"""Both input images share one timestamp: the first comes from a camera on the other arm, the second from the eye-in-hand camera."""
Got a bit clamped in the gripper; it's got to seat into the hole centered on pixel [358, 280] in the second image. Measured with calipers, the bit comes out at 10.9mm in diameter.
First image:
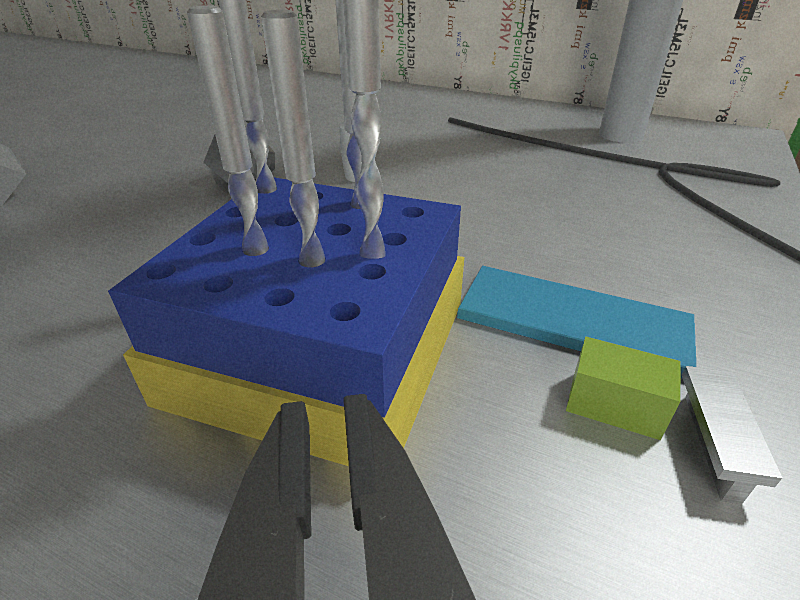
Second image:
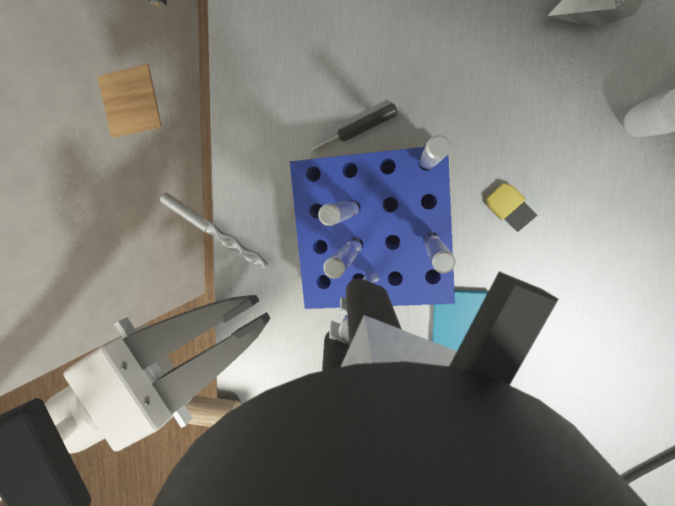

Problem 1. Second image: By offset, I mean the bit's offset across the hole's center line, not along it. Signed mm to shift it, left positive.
10.6 mm
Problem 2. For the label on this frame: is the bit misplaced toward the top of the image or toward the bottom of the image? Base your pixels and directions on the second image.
Top
